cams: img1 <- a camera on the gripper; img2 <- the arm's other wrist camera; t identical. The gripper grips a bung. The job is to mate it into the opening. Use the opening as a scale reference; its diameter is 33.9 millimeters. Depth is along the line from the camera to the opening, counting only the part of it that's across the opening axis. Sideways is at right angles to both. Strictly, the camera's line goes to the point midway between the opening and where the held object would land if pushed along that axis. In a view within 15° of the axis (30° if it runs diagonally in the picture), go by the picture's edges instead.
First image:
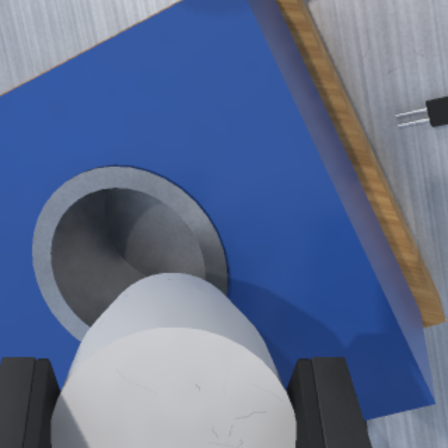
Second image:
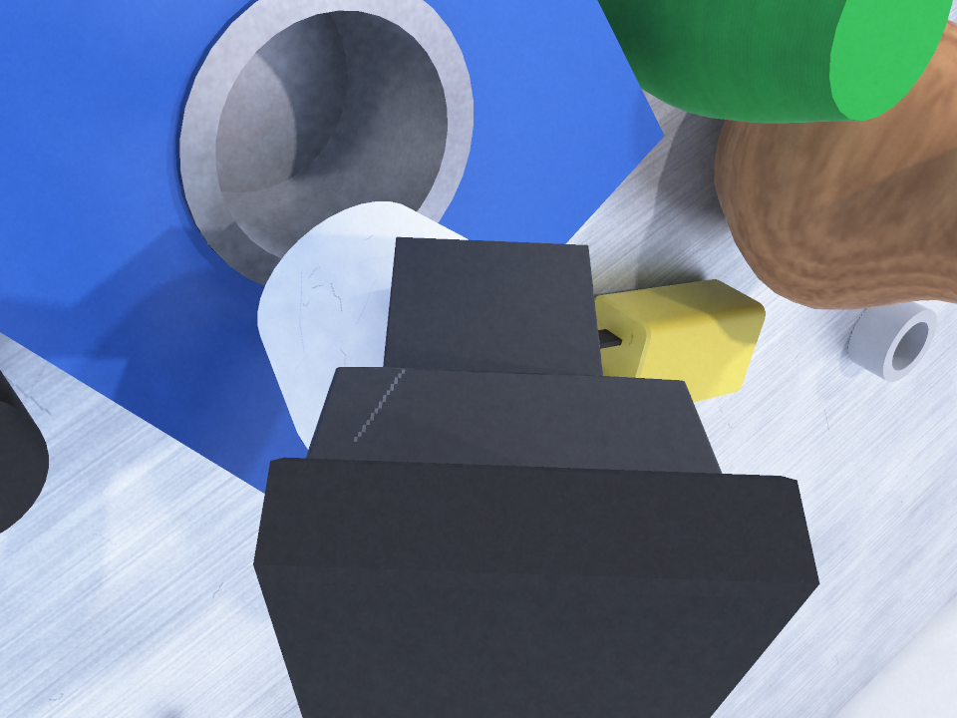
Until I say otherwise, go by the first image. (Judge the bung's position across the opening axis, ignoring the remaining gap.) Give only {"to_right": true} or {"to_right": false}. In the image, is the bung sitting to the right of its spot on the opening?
{"to_right": true}
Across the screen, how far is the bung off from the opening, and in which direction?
15 mm to the right
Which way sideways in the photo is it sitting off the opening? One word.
right
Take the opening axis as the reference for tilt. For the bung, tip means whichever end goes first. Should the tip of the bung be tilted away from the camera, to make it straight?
No
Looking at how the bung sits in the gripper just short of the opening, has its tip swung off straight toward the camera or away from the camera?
Its tip has swung 11° away from the camera.
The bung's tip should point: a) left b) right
b
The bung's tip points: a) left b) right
a
